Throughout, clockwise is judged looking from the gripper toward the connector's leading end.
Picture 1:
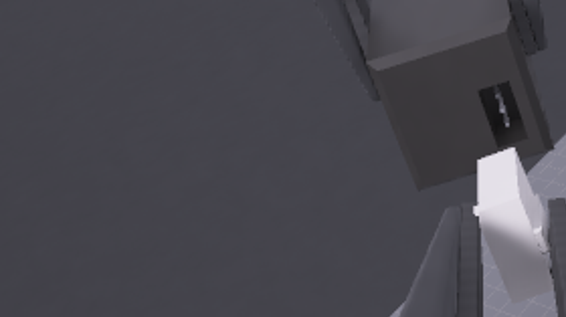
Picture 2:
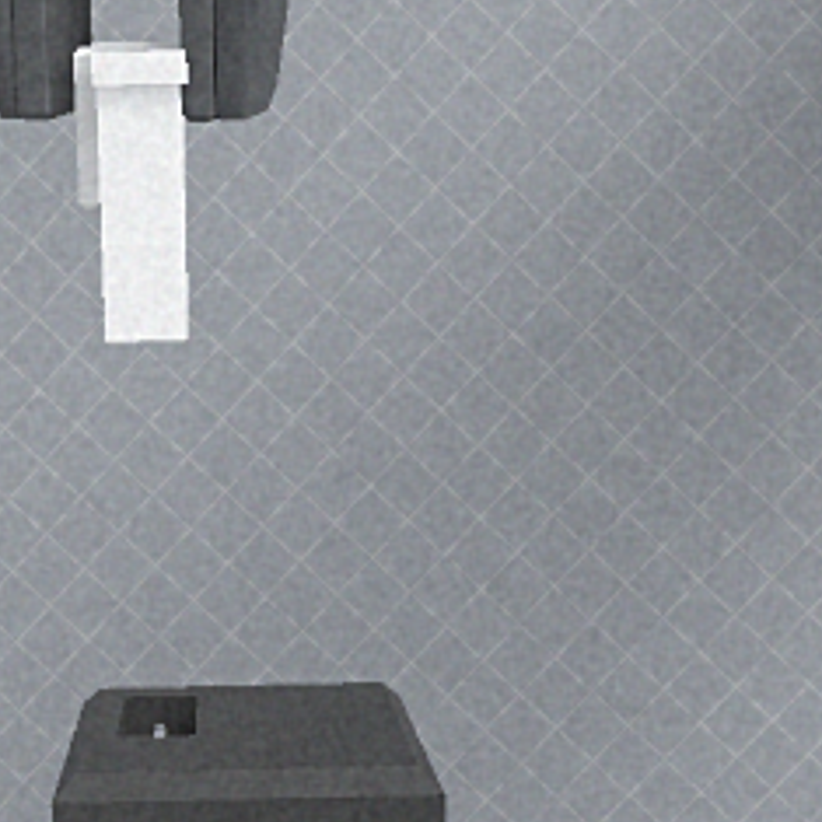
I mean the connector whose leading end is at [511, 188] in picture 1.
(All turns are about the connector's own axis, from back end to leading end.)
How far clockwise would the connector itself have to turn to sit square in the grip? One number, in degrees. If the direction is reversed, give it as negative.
18
